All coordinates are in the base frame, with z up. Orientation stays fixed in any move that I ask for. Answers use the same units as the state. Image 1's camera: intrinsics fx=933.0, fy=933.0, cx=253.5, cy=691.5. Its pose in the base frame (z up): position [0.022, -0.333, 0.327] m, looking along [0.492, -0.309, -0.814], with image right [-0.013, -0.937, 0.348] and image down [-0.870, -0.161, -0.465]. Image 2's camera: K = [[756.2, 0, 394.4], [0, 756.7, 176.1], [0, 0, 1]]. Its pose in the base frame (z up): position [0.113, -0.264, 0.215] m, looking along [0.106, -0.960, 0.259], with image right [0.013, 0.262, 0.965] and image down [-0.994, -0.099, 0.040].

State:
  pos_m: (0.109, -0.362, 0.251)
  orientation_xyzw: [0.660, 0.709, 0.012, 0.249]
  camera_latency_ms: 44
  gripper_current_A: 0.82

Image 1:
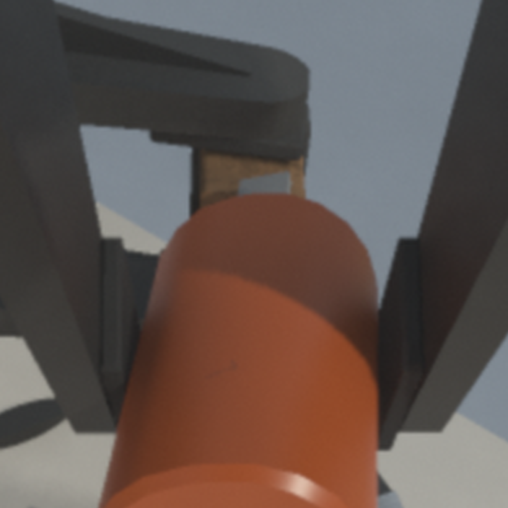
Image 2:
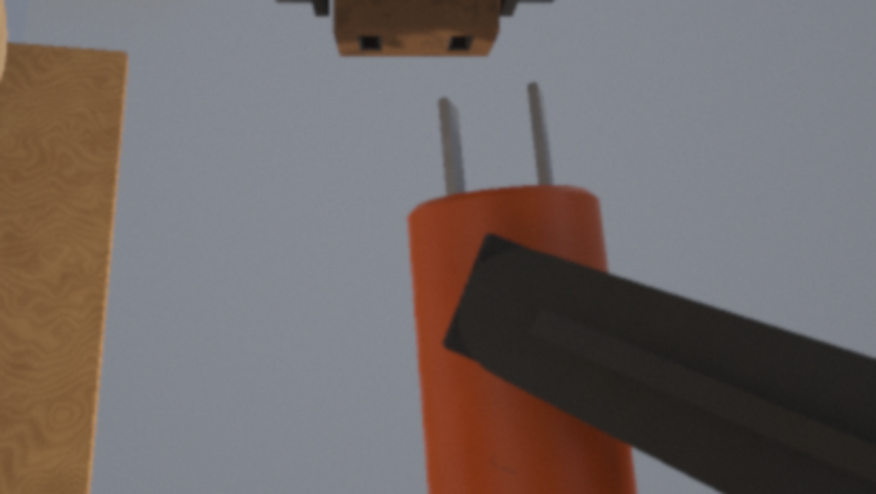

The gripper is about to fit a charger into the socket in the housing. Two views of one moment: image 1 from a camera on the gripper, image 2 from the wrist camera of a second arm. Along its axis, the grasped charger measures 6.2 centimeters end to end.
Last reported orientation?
[0.660, 0.709, 0.012, 0.249]
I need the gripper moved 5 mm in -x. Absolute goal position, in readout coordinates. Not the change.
(0.104, -0.362, 0.251)
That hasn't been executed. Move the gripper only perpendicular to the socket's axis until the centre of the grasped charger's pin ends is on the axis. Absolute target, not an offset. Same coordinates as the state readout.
(0.109, -0.362, 0.240)
